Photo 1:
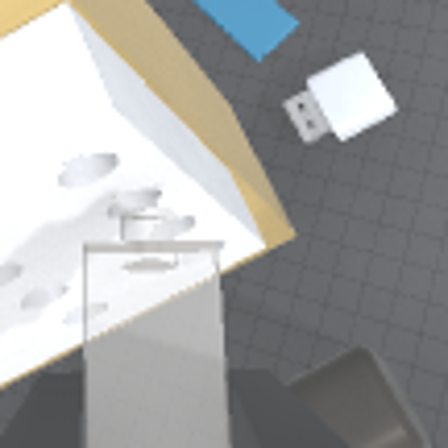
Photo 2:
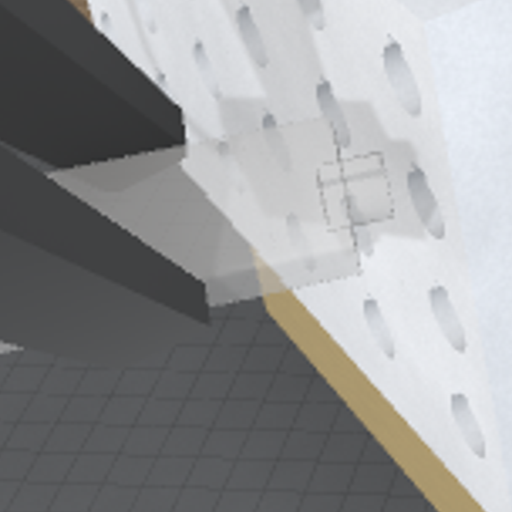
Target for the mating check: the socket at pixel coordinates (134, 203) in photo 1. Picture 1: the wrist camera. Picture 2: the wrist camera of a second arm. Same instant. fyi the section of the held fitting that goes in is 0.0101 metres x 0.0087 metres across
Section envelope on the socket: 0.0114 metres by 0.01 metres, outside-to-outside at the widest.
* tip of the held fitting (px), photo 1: [148, 213]
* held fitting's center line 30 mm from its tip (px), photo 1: [155, 416]
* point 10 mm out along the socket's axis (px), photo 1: [156, 256]
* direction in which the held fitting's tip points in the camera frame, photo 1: [-0.01, -0.90, 0.43]
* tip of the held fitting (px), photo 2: [387, 184]
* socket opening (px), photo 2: [425, 205]
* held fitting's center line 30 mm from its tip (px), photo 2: [151, 234]
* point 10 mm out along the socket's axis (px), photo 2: [358, 235]
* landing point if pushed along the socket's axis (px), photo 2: [428, 166]
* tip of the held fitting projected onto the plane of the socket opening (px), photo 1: [134, 180]
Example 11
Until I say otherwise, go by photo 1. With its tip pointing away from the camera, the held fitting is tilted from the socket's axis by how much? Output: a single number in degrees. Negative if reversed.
-5
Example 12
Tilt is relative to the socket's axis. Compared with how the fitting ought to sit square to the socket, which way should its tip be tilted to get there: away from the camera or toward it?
Away from the camera
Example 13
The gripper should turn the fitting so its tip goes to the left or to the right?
So the tip goes to the left.
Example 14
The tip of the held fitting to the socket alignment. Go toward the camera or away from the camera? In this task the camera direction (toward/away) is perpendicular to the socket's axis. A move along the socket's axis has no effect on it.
away
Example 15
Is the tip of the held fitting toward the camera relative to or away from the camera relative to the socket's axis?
toward
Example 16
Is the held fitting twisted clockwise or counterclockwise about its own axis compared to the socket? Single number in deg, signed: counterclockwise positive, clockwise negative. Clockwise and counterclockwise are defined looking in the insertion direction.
-22
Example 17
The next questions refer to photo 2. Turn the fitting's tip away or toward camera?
away
